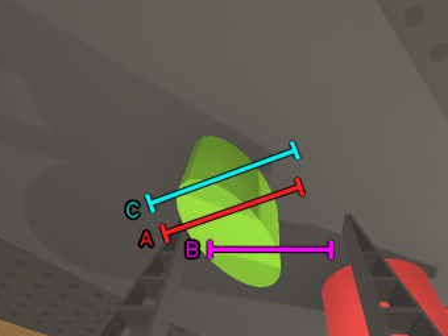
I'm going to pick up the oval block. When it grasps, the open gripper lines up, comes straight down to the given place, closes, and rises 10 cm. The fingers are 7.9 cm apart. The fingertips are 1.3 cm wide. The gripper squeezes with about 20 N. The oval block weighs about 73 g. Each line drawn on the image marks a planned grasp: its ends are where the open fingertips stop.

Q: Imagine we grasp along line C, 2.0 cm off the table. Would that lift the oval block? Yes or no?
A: Yes
